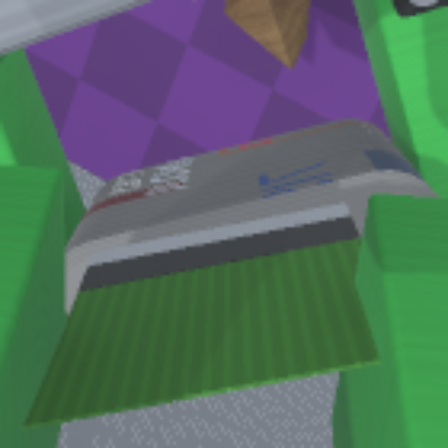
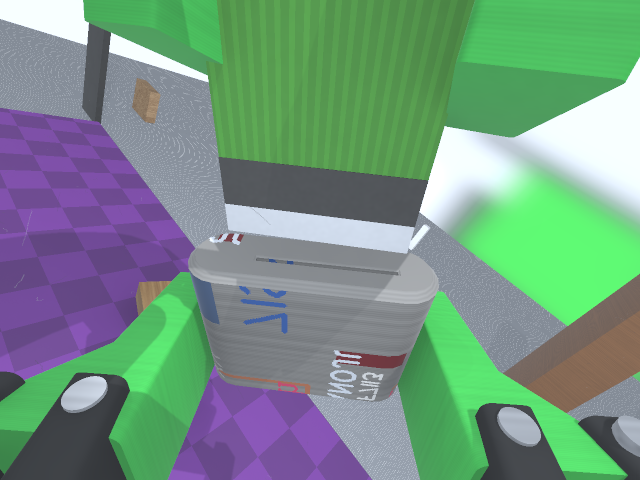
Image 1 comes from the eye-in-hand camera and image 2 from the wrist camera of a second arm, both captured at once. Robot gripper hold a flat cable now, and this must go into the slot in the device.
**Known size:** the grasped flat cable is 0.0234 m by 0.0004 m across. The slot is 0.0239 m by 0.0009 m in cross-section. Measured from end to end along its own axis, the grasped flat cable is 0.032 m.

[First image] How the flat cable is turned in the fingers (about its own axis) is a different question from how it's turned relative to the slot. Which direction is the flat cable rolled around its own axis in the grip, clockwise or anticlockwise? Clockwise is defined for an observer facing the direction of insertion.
anticlockwise

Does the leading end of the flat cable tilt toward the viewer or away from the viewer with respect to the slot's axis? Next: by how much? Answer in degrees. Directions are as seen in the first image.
toward, 1°

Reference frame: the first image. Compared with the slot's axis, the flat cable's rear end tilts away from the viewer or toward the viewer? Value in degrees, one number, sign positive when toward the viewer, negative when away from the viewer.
-1

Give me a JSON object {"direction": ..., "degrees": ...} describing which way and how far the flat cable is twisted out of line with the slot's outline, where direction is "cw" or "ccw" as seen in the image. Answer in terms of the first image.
{"direction": "cw", "degrees": 3}

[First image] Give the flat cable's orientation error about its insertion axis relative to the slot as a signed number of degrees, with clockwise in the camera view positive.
3°

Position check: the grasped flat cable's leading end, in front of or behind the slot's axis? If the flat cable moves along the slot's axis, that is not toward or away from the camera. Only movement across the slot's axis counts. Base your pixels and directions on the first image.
in front

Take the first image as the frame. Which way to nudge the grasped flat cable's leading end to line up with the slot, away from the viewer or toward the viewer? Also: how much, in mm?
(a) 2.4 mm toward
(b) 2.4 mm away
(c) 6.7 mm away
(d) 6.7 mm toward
c

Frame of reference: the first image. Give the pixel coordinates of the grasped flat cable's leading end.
[219, 229]

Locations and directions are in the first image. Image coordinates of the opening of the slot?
[220, 266]

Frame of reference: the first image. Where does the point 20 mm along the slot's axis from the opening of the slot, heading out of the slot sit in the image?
[217, 343]

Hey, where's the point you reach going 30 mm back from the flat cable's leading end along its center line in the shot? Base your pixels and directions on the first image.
[215, 378]

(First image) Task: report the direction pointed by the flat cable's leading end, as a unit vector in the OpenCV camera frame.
[0.01, -0.14, 0.99]

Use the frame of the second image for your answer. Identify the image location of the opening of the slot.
[326, 265]

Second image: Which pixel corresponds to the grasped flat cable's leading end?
[315, 240]

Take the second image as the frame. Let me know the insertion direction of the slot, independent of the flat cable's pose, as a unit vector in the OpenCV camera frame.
[-0.06, 0.79, 0.61]

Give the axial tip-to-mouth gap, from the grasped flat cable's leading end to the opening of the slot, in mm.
9.8 mm

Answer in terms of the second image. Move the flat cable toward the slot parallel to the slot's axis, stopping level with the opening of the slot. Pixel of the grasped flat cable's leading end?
[312, 292]

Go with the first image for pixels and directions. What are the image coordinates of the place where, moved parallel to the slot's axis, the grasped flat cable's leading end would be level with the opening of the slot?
[221, 202]

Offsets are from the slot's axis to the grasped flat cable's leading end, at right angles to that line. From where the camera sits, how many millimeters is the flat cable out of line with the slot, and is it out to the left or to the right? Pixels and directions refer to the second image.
1.9 mm, to the left

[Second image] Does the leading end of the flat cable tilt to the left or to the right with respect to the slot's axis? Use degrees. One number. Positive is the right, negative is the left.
0

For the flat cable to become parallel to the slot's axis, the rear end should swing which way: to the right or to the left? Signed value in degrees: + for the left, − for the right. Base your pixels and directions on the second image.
0
